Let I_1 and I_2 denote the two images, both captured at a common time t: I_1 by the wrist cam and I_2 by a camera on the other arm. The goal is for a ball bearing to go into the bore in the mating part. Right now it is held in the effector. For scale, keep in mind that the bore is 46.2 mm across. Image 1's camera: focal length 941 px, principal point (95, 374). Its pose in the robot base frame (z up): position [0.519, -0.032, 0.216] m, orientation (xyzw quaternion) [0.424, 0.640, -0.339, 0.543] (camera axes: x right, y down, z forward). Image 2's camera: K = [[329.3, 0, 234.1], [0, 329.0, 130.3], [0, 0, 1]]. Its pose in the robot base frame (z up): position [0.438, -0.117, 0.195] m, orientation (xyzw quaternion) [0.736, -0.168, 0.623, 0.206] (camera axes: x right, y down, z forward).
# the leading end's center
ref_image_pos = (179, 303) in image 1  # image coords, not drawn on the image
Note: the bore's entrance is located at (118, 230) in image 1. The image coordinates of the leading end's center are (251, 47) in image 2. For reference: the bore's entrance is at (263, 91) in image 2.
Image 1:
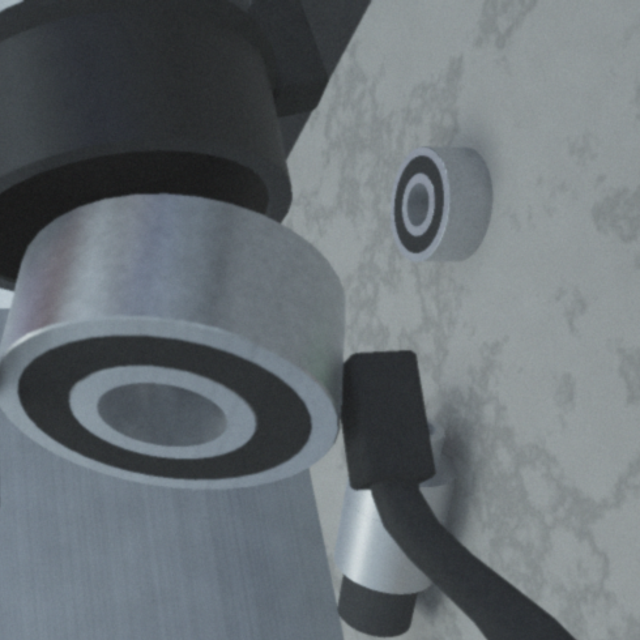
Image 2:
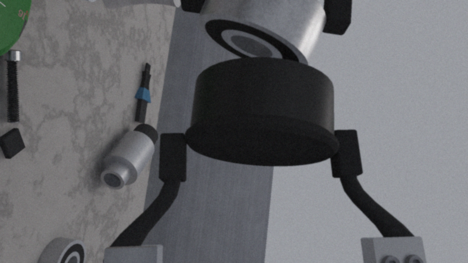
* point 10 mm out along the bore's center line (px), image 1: (128, 291)
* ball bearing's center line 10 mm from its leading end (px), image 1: (169, 363)
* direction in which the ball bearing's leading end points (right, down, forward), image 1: [0.17, -0.85, 0.49]
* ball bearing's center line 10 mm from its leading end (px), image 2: (261, 23)
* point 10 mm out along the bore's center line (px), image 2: (264, 69)
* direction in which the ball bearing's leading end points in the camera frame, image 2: [-0.38, 0.92, -0.06]
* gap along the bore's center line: 15.4 mm
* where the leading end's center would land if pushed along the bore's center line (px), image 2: (248, 83)
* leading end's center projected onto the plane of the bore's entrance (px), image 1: (162, 206)
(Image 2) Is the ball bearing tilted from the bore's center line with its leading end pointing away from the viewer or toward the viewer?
away
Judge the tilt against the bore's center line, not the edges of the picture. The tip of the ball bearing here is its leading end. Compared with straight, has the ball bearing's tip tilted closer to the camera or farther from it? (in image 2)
Farther from the camera.
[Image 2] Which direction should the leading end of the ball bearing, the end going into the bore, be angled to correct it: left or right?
right
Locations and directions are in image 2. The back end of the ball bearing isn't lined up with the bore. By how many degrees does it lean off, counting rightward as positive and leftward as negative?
+18°
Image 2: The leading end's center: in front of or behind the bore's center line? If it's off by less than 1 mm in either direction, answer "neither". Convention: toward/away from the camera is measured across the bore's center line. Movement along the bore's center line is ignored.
in front
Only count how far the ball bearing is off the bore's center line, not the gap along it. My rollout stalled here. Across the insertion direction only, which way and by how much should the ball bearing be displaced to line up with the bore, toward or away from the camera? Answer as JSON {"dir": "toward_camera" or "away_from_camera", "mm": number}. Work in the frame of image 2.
{"dir": "away_from_camera", "mm": 7.1}
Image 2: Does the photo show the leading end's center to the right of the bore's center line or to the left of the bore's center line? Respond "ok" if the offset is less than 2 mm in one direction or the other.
left
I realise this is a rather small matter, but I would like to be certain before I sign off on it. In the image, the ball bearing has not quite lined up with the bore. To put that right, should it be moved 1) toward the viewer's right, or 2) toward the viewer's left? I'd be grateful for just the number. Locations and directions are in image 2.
1
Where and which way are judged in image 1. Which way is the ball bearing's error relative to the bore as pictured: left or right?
Right
